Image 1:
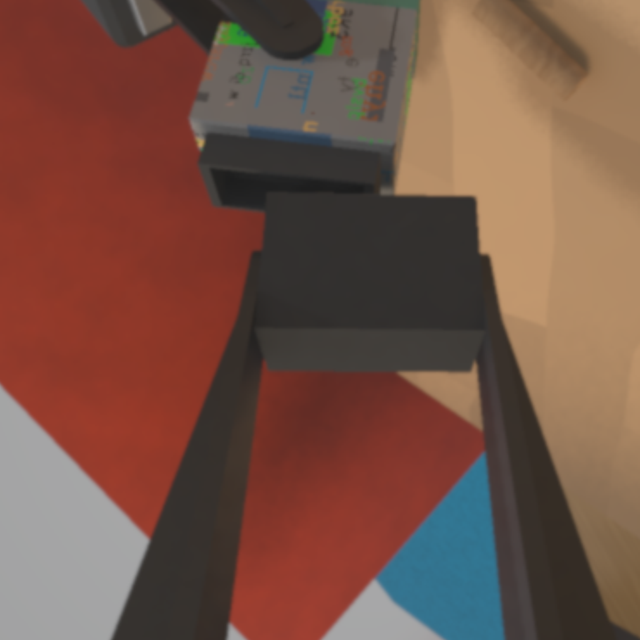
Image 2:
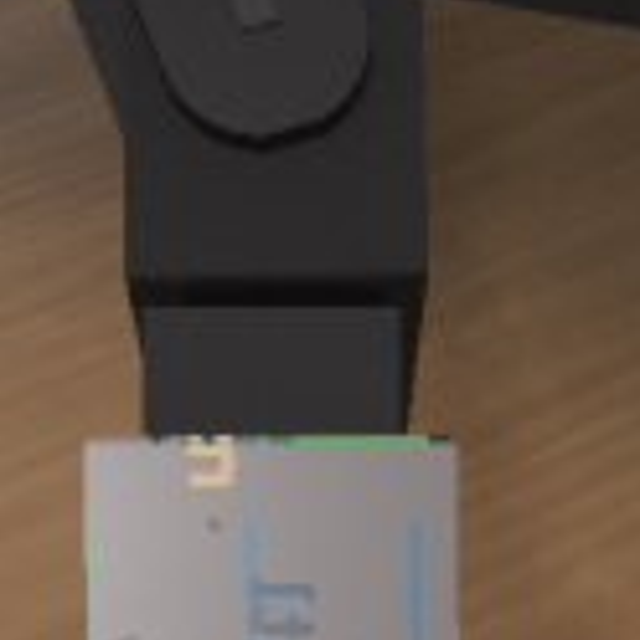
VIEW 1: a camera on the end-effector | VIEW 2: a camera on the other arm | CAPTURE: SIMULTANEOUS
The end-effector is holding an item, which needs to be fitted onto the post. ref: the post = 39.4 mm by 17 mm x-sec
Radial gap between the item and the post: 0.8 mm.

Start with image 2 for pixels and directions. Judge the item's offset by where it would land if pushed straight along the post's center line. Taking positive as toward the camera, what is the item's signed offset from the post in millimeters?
-20 mm
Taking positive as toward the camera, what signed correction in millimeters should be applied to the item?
+20 mm
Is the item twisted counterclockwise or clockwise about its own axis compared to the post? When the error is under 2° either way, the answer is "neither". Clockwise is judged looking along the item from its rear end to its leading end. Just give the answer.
neither
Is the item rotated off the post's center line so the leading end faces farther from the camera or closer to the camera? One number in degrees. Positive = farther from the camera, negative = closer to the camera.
-7.4
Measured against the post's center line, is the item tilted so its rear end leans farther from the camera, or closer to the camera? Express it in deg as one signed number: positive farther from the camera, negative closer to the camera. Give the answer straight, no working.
7.4
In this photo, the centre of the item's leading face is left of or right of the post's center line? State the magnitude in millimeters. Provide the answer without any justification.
Right, 1 mm
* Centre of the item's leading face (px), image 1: (372, 221)
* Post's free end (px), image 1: (289, 195)
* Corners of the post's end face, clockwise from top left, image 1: (197, 163), (374, 184), (375, 226), (212, 206)
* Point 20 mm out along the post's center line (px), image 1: (272, 271)
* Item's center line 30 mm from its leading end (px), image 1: (370, 343)
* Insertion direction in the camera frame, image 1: [0.12, -0.88, 0.46]
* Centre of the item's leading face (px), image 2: (280, 385)
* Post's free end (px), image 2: (271, 377)
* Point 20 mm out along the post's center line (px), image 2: (269, 109)
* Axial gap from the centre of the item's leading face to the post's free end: 4 mm
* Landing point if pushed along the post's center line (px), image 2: (281, 431)
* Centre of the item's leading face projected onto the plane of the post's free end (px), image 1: (374, 207)
